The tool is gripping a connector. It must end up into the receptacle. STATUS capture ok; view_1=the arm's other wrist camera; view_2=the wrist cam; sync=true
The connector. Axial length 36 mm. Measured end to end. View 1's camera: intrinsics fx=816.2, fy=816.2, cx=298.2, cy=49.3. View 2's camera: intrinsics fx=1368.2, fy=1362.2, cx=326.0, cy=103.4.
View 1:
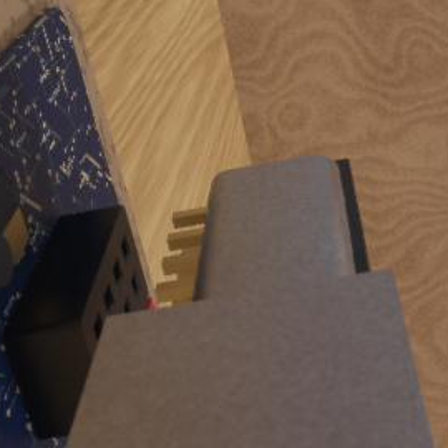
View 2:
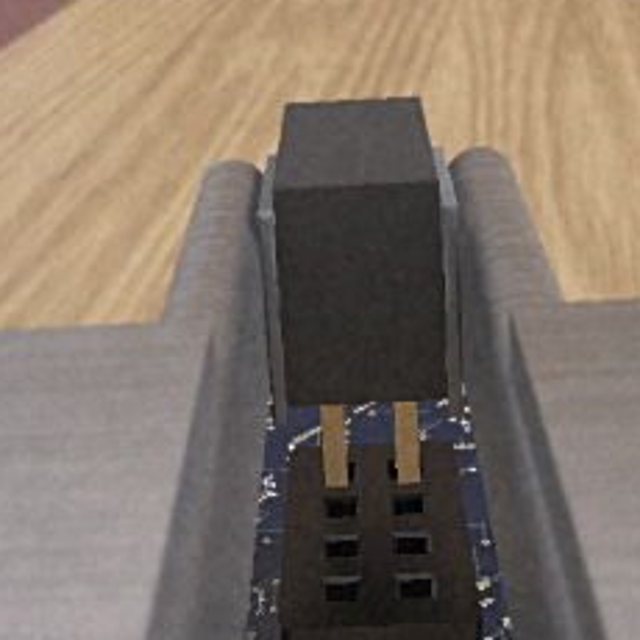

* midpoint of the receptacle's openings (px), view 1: [119, 305]
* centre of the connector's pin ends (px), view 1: [171, 272]
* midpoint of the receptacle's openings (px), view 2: [375, 524]
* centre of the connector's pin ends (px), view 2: [370, 426]
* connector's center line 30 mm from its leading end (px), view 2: [356, 189]
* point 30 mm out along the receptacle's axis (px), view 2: [362, 285]
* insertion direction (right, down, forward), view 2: [0.06, 0.96, 0.26]
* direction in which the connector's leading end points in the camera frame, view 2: [0.06, 0.96, 0.26]
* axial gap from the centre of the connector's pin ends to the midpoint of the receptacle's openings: 8.5 mm
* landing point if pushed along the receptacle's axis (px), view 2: [373, 488]
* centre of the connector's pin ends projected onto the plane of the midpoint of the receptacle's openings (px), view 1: [126, 280]
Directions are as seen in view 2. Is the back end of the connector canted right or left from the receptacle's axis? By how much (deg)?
0°
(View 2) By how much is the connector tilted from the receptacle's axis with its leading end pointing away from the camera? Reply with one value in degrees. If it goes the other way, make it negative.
0
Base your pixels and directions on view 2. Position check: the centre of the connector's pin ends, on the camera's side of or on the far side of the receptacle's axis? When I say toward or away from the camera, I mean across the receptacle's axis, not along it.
far side
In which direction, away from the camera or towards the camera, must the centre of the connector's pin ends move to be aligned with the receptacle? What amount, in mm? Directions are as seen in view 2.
towards, 7.7 mm
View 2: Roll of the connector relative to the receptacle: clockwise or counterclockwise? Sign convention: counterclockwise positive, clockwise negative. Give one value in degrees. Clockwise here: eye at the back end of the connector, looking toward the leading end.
0
